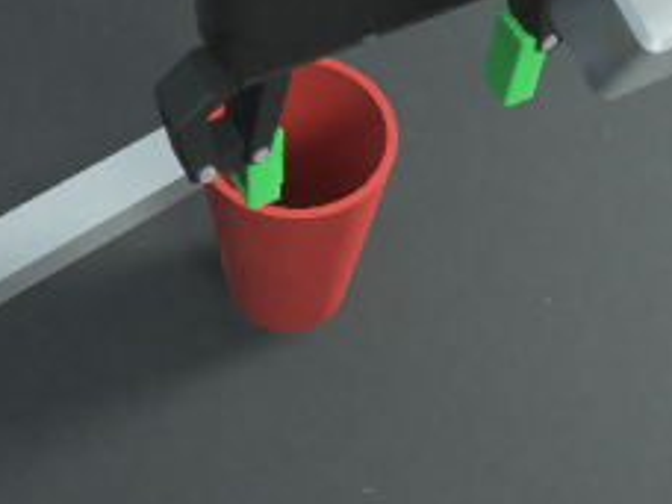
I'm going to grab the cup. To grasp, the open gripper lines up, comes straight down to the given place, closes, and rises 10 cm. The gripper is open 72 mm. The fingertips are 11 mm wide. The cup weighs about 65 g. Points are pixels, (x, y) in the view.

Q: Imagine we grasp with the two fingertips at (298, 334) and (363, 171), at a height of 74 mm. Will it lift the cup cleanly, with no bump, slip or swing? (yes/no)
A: no
